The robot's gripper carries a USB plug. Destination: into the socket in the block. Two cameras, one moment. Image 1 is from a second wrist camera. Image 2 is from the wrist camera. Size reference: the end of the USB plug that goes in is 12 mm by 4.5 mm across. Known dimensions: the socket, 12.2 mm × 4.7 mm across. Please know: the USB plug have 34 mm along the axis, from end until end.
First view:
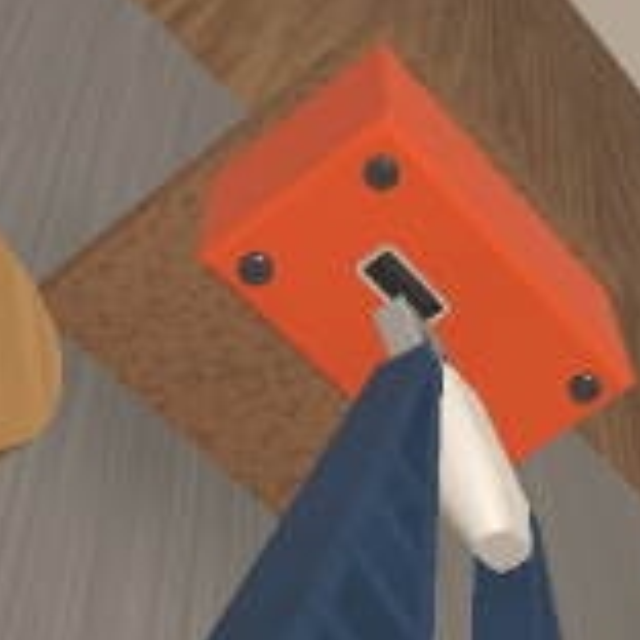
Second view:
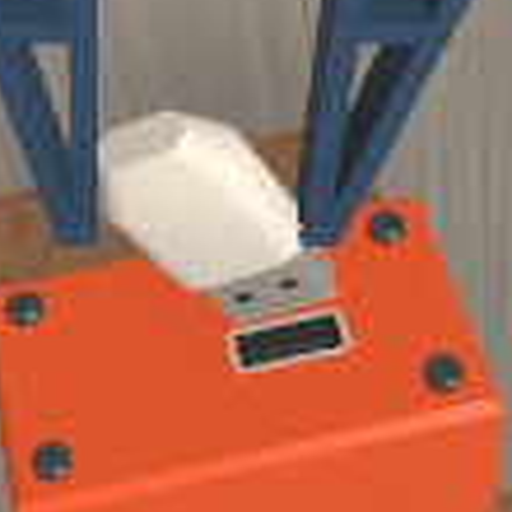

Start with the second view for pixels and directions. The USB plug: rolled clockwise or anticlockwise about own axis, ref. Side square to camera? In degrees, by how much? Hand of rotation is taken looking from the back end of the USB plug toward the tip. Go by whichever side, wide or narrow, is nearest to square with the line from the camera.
clockwise, 31°

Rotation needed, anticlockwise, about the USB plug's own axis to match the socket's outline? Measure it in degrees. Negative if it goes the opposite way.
10

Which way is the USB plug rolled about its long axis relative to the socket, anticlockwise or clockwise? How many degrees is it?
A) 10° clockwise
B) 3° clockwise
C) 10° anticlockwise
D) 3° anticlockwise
A

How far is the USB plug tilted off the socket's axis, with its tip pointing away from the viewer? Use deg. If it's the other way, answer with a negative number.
7

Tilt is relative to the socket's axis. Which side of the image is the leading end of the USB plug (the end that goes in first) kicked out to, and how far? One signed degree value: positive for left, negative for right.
-22°

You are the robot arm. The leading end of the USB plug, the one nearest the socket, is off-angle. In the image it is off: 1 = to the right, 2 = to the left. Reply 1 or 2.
1
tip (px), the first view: (406, 325)
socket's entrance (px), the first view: (403, 288)
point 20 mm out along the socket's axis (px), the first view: (409, 375)
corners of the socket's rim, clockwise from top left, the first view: (360, 269), (387, 248), (445, 307), (418, 327)
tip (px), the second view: (285, 295)
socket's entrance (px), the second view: (288, 341)
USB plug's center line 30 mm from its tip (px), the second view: (160, 163)
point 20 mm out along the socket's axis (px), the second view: (281, 233)
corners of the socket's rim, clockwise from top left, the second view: (232, 336), (334, 313), (345, 345), (242, 369)
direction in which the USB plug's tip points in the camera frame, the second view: [0.49, 0.48, 0.73]
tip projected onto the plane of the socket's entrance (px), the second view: (288, 341)
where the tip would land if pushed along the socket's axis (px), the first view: (403, 288)

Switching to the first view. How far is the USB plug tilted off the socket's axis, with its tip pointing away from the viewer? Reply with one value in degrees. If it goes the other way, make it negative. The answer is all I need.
-18

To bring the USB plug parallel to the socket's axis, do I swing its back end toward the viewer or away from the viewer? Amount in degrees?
toward, 18°
